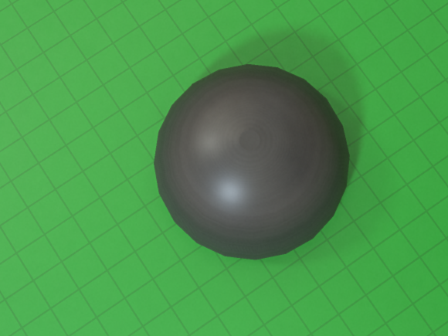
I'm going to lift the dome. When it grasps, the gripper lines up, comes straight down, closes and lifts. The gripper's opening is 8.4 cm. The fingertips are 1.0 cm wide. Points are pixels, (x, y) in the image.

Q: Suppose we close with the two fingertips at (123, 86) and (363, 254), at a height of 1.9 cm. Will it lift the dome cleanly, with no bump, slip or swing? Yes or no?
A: No
